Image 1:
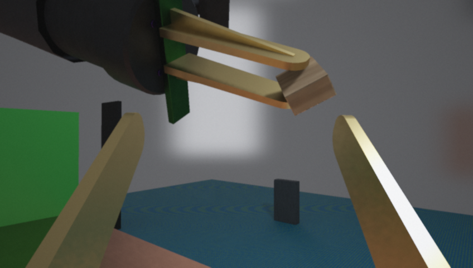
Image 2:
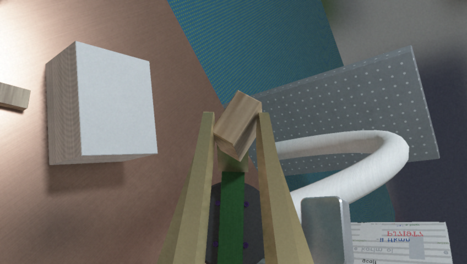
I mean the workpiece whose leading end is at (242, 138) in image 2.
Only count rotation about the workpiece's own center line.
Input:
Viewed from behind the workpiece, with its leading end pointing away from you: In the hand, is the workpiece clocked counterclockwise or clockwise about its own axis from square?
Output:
Clockwise
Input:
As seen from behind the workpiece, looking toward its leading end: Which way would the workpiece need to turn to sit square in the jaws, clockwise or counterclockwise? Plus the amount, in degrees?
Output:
32 deg counterclockwise
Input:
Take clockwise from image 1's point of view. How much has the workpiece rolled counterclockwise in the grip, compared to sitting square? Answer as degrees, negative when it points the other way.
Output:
32
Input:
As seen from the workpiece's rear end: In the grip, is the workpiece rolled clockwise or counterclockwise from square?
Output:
Clockwise
